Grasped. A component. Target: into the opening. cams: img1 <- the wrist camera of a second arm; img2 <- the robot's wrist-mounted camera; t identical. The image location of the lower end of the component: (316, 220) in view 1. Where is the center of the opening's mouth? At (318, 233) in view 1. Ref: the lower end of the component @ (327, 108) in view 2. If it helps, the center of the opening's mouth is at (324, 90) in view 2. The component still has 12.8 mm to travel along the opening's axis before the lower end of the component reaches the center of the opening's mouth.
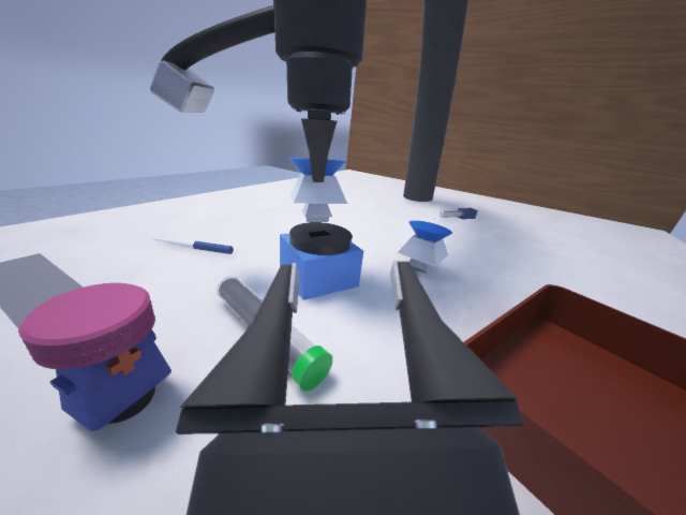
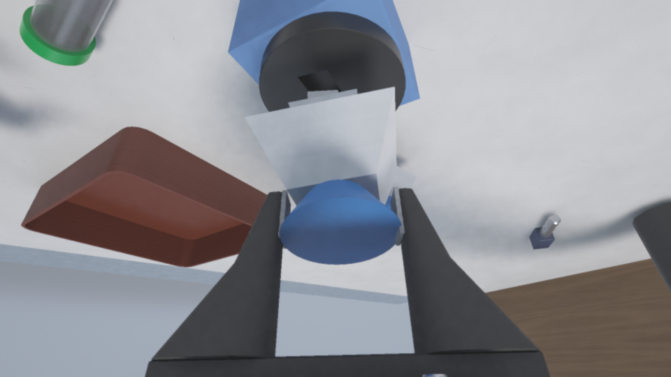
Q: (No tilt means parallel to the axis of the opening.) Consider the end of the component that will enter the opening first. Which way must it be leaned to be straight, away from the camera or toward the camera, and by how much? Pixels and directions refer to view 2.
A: Toward the camera, 2°
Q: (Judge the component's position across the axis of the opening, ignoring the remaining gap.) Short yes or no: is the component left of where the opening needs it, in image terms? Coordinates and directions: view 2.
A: No
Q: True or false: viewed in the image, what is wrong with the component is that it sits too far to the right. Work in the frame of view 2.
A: True
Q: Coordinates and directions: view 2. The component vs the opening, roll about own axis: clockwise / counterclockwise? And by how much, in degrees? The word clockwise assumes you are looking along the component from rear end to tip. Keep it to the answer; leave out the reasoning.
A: Clockwise, 17°
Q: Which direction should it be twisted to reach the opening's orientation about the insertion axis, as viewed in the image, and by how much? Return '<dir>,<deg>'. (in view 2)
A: counterclockwise,17
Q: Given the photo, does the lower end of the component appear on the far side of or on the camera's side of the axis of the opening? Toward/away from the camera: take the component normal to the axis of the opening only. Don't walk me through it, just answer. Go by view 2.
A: Camera's side
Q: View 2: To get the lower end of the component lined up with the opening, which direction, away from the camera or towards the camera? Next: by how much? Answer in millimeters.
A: Away, 3 mm
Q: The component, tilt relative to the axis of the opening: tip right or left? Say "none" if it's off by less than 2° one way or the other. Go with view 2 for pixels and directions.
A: Left
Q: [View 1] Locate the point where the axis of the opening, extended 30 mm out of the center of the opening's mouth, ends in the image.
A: (320, 203)
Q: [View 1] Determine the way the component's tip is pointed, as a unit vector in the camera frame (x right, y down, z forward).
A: [-0.06, 0.92, 0.38]
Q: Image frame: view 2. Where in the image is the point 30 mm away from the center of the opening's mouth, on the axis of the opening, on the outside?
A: (324, 148)
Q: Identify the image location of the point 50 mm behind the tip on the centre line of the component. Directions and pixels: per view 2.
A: (341, 226)
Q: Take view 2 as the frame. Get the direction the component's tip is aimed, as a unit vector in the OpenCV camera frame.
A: [-0.10, -0.84, 0.53]
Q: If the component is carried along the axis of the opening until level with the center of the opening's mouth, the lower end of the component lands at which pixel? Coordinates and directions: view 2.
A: (327, 85)
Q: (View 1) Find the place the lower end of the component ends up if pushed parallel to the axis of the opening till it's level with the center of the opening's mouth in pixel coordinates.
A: (315, 233)
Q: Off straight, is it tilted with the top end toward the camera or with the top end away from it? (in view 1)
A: Top away
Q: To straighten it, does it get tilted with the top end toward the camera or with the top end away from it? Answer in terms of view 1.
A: Top toward
